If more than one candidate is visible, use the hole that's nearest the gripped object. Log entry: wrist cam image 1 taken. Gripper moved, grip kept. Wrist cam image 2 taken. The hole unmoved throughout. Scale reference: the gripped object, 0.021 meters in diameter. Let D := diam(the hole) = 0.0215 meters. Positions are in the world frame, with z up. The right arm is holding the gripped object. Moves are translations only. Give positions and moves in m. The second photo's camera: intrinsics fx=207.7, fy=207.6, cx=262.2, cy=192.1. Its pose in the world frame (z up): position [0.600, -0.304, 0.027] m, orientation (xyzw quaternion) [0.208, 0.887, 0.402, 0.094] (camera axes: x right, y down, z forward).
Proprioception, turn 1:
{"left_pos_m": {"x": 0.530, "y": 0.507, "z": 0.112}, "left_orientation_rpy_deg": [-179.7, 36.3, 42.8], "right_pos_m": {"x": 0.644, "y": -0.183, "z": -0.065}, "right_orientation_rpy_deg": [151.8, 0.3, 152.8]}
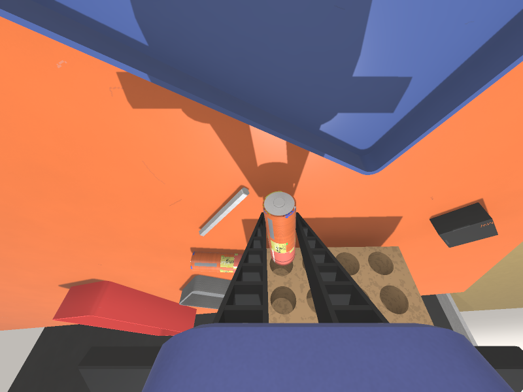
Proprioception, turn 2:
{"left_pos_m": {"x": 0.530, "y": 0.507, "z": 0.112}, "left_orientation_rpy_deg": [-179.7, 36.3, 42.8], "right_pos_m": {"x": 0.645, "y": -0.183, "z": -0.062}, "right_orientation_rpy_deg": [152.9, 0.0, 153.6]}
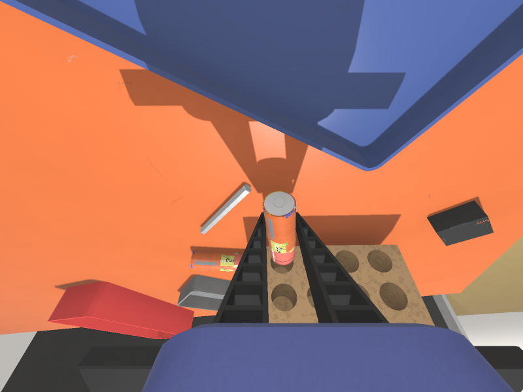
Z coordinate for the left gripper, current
0.112

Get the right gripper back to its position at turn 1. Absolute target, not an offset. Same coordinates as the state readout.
{"x": 0.644, "y": -0.183, "z": -0.065}

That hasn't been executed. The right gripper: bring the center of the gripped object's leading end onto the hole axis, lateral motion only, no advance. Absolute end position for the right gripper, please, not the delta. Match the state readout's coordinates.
{"x": 0.645, "y": -0.183, "z": -0.062}
